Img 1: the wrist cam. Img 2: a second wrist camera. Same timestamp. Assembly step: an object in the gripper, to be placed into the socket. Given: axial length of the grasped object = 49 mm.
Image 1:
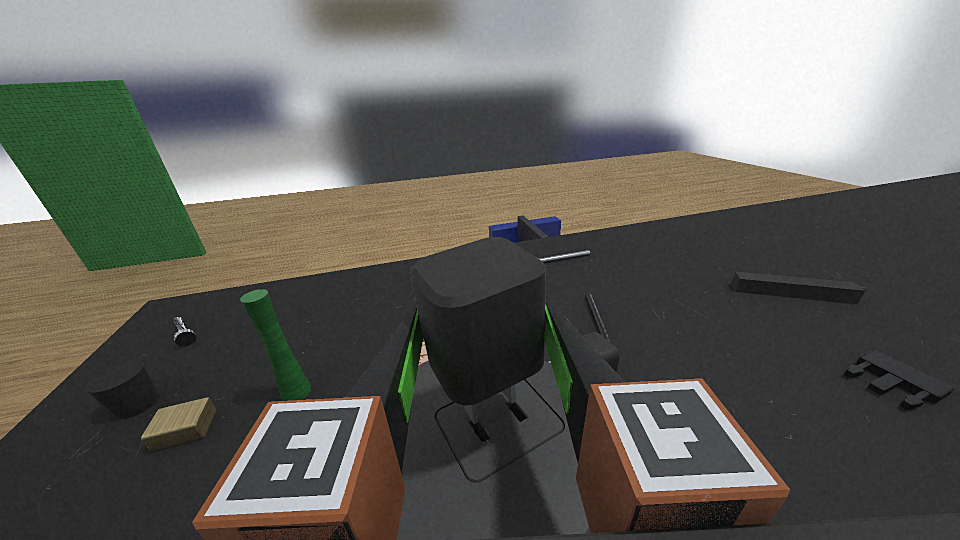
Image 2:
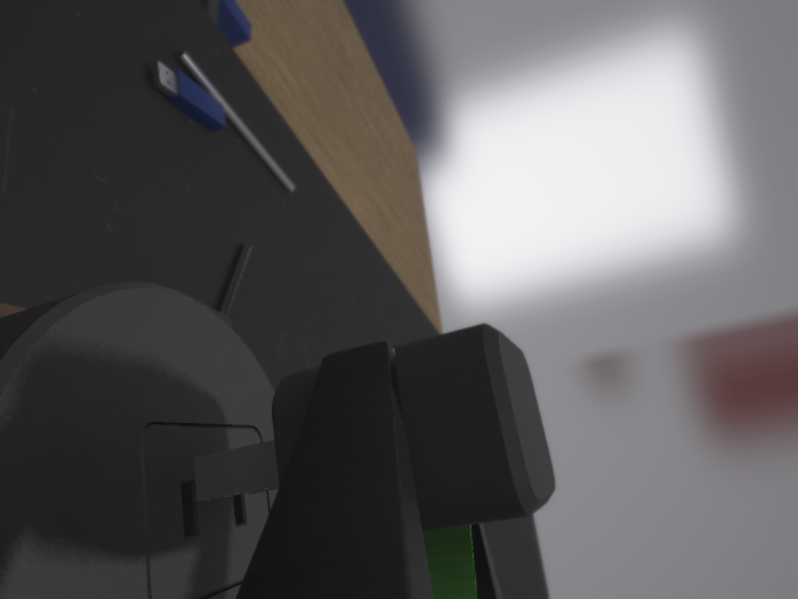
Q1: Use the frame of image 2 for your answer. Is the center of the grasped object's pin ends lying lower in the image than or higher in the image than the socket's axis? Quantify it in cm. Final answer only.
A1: higher, 0.40 cm
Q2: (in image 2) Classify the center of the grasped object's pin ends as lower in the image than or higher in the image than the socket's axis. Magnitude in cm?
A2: higher, 0.40 cm
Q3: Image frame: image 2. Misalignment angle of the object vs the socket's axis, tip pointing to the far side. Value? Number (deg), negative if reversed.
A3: 2
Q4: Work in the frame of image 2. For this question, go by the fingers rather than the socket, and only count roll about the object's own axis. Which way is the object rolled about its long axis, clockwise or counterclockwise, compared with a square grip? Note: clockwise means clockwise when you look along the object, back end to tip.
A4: counterclockwise
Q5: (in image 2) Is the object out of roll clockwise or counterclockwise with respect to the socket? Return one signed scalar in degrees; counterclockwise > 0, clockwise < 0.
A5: -1
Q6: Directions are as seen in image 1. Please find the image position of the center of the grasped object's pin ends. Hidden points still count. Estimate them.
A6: x=490, y=405
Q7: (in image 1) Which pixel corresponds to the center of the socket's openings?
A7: x=498, y=419
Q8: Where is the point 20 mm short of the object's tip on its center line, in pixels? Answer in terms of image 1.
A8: x=485, y=356
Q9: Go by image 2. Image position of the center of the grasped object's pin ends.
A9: x=223, y=477
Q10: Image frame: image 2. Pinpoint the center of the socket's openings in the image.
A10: x=216, y=504
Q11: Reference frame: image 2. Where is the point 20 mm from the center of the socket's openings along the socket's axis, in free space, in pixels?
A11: x=330, y=484
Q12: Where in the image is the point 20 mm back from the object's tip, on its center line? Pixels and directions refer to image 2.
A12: x=335, y=454
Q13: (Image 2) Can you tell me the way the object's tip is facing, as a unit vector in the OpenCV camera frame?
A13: [-0.92, 0.25, 0.31]
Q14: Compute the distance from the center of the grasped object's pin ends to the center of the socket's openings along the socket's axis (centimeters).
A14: 0.20 cm
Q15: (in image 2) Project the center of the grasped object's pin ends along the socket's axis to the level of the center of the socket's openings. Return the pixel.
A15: x=212, y=479
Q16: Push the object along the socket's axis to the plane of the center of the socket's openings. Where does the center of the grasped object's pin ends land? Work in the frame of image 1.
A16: x=490, y=410
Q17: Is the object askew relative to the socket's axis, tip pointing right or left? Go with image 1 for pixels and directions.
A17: right
